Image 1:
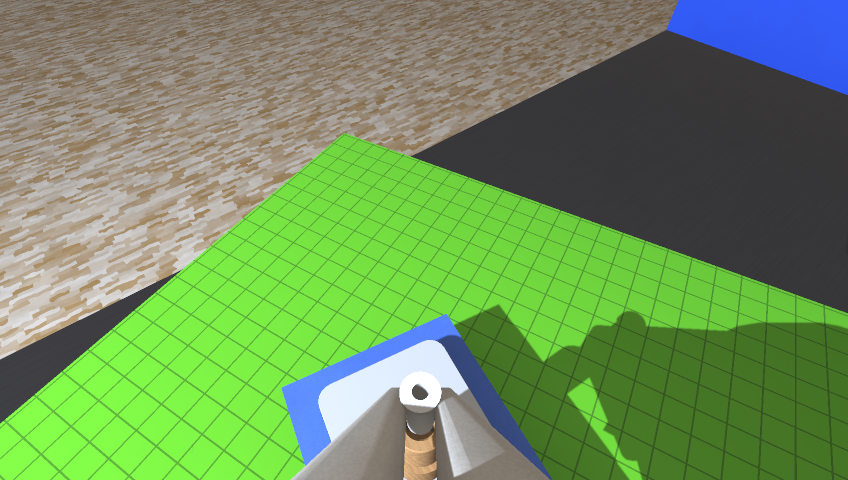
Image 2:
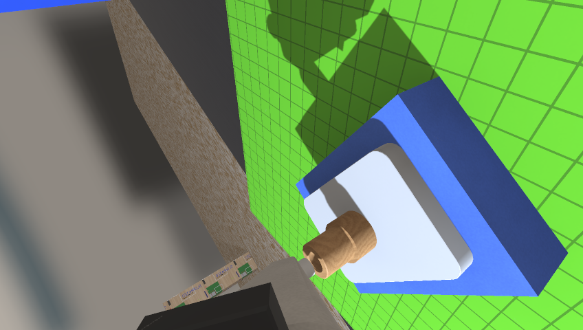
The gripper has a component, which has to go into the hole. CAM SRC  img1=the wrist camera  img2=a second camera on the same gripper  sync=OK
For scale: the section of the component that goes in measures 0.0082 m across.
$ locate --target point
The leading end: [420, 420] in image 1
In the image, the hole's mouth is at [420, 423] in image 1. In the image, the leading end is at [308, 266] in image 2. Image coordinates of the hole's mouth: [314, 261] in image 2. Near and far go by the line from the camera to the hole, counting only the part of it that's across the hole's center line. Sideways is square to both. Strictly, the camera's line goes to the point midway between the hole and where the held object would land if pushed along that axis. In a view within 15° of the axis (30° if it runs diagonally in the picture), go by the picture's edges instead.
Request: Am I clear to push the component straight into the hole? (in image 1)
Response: Yes. It's lined up and straight, so slide it straight in.
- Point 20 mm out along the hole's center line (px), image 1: [420, 397]
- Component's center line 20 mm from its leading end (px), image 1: [420, 394]
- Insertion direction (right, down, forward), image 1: [0.00, 0.66, 0.75]
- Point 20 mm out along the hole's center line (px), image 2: [276, 288]
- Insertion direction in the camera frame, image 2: [0.80, -0.39, 0.46]
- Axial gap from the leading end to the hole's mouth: 3.4 mm
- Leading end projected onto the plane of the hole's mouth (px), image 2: [314, 262]
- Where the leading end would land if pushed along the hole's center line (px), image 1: [420, 424]
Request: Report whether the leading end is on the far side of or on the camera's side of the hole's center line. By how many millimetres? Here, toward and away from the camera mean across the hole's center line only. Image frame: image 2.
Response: Camera's side, 0.3 mm
